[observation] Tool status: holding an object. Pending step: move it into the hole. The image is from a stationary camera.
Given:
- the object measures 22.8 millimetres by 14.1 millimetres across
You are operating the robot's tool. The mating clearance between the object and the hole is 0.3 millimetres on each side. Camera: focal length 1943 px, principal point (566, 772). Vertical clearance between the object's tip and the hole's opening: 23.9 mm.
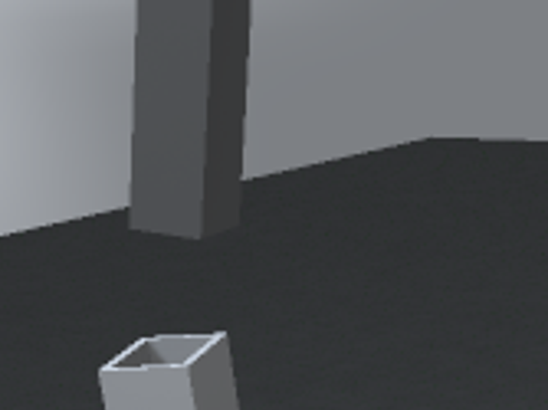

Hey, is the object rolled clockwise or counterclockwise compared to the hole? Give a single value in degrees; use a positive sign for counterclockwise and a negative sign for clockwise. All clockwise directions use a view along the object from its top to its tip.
-2
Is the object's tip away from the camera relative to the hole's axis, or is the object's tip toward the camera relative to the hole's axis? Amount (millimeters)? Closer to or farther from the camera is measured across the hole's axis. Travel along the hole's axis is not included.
Can't tell exactly from this view: probably between 14.0 mm toward and 0.0 mm. A closer look or another angle would help.
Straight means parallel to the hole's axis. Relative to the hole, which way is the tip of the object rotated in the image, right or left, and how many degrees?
Left, 12 degrees
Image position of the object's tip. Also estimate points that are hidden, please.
(185, 226)
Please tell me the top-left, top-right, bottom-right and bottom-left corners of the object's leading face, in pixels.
(128, 228), (171, 214), (239, 225), (200, 239)
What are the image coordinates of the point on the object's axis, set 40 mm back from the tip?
(195, 6)
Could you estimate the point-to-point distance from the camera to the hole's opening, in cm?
40.4 cm
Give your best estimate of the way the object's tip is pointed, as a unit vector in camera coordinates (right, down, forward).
[-0.12, 0.91, 0.40]
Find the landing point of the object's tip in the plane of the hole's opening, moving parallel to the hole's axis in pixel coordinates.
(205, 349)
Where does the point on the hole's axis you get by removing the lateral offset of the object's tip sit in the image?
(143, 229)
